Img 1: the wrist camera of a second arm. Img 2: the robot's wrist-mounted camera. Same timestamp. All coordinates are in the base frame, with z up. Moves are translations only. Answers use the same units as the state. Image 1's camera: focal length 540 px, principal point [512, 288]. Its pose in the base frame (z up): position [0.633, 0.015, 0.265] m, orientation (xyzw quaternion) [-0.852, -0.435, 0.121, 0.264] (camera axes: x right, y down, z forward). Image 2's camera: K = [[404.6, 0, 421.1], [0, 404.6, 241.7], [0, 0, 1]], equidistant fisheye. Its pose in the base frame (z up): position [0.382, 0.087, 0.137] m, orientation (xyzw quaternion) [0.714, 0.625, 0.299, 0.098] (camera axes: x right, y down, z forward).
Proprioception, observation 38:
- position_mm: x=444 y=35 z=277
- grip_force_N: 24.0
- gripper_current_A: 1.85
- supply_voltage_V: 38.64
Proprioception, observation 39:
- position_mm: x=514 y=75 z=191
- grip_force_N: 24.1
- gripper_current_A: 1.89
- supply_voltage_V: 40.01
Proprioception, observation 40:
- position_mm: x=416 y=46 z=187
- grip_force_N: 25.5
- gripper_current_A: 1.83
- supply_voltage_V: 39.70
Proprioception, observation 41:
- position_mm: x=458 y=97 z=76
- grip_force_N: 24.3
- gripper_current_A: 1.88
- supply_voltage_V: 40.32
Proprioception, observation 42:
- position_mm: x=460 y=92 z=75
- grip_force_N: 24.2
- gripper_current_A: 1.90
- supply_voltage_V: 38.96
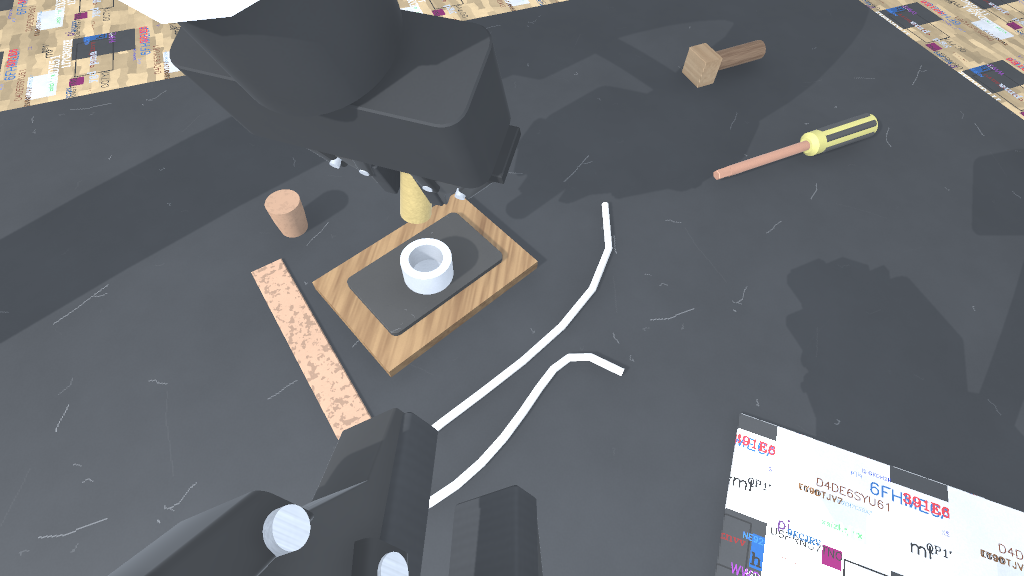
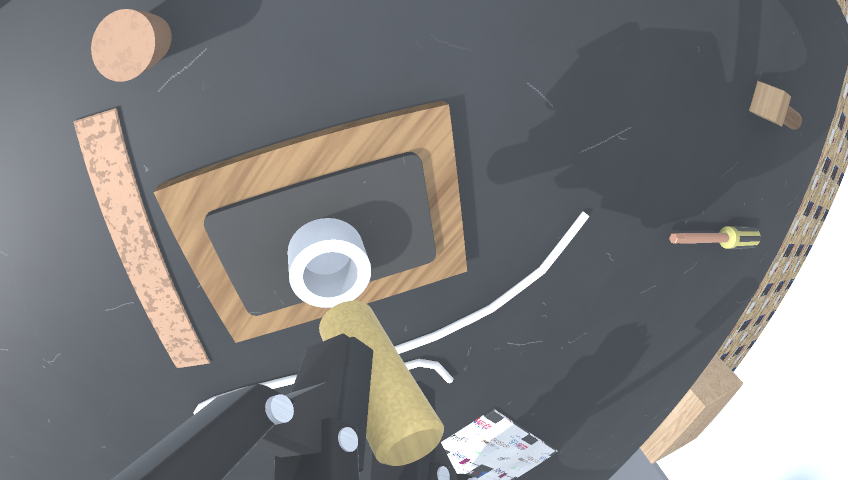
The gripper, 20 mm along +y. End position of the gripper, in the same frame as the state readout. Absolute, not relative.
x=460 y=112 z=75
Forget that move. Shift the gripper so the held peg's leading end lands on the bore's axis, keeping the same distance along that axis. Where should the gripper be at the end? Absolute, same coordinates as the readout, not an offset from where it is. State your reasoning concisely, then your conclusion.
Now at x=460 y=92 z=75
Move by x=6 y=-1 z=0
x: 460 + 6 = 466
y: 92 - 1 = 91
z: 75 + 0 = 75
=> x=466 y=91 z=75
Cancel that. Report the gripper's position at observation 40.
x=416 y=46 z=187
